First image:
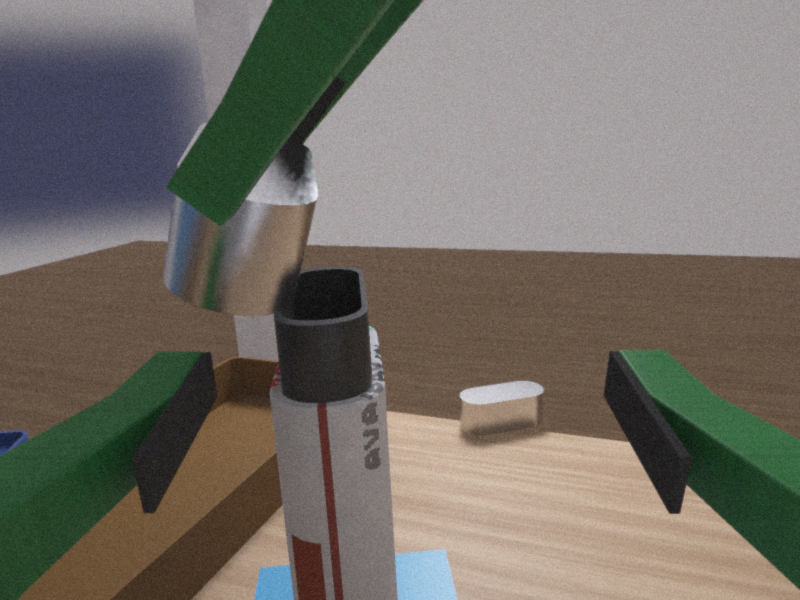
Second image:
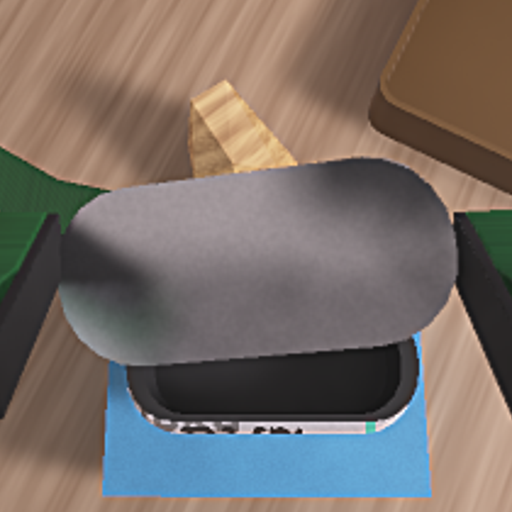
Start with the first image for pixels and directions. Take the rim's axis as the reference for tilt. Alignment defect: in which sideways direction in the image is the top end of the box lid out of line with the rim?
Right
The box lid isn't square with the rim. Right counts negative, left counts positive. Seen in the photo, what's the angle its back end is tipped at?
-16°
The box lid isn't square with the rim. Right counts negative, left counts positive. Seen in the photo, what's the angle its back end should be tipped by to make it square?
16°
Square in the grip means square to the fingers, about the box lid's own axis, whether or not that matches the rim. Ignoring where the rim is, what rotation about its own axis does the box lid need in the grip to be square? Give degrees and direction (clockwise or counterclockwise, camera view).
7° clockwise
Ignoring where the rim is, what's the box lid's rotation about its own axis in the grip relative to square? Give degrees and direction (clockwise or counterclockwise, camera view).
7° counterclockwise
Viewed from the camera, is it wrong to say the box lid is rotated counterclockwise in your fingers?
No
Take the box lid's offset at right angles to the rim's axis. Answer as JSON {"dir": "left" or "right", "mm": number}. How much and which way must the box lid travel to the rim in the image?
{"dir": "right", "mm": 18.5}
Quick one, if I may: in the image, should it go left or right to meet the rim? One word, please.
right
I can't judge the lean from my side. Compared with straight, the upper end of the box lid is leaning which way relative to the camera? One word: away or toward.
toward
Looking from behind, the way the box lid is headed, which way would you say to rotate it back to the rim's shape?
Clockwise.
